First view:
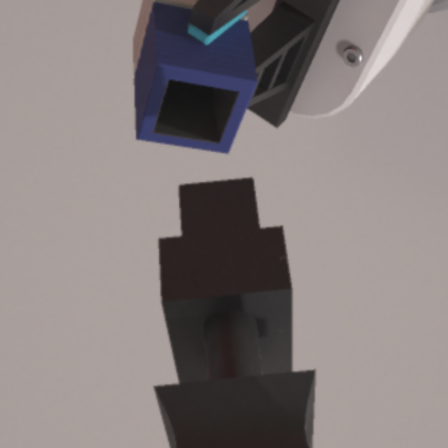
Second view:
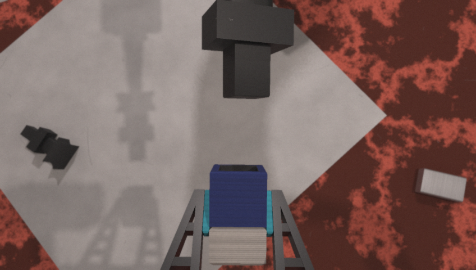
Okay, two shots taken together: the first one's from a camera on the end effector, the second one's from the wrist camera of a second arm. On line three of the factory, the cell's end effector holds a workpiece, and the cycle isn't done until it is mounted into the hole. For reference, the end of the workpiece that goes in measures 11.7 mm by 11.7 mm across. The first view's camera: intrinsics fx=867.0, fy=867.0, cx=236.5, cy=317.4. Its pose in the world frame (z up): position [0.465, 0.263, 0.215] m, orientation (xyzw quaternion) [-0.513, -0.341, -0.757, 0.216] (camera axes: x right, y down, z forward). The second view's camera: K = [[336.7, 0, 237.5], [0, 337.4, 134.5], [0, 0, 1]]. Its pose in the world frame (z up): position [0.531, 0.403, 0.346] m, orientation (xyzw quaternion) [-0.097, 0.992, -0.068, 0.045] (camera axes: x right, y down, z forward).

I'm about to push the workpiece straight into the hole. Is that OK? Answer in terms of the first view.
No. Twist the workpiece 20° clockwise, as seen from its tail end. Shift the workpiece 2.4 mm to the left and 1.3 mm further from the camera. Then push it straight in.
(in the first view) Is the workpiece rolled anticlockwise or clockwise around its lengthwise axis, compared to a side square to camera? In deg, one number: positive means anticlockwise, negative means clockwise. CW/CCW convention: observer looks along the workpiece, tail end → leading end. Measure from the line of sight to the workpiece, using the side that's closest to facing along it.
0
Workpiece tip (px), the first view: (218, 204)
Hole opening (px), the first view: (195, 112)
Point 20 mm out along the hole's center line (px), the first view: (202, 197)
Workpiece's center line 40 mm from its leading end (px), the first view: (240, 429)
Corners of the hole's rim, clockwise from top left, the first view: (169, 80), (238, 92), (218, 143), (153, 132)
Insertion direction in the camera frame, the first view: [-0.09, -0.82, 0.56]
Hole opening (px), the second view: (238, 168)
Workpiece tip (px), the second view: (245, 97)
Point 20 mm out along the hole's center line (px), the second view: (239, 107)
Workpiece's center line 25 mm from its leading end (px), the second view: (246, 18)
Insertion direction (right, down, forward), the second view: [-0.01, 1.00, 0.05]
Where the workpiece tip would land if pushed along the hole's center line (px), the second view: (244, 168)
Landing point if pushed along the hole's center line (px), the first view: (208, 105)
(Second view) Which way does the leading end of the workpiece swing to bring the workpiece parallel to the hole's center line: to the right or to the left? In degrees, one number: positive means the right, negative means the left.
0
